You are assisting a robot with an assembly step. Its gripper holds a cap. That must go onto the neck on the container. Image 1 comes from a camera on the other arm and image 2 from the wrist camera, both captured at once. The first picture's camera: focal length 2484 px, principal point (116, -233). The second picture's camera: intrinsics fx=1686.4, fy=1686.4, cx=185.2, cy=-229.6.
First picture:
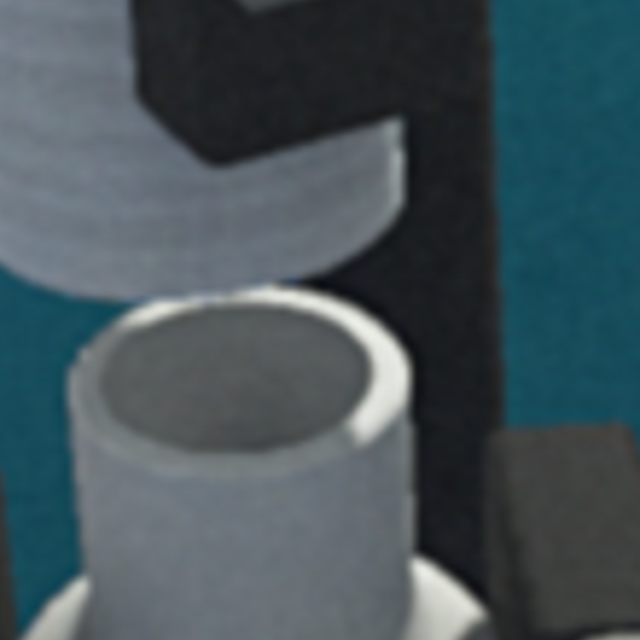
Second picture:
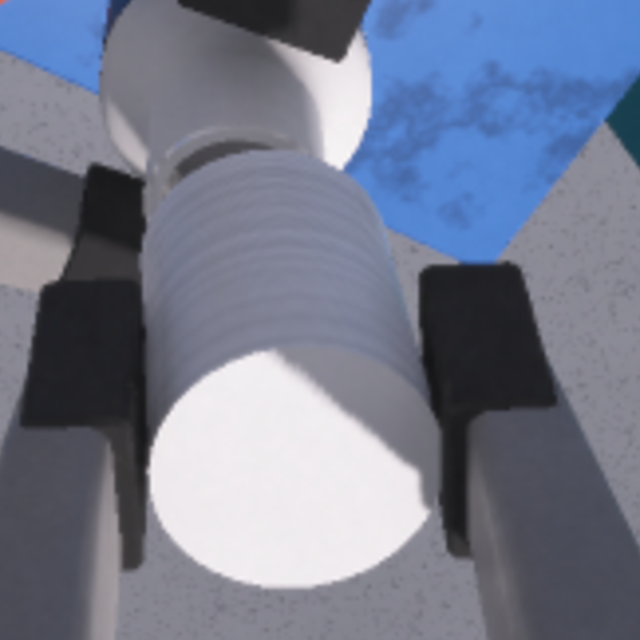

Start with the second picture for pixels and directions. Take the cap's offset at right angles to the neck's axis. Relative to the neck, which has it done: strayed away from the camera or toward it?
toward
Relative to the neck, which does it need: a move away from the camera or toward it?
away
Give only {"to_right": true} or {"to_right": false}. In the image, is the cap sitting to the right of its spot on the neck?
{"to_right": true}
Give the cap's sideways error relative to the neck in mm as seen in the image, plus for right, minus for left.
+2.7 mm
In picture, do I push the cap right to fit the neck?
No
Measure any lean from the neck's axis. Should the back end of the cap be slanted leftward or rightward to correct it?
It should be slanted leftward.
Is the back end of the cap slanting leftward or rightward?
It slants rightward.
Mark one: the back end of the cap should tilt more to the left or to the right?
left
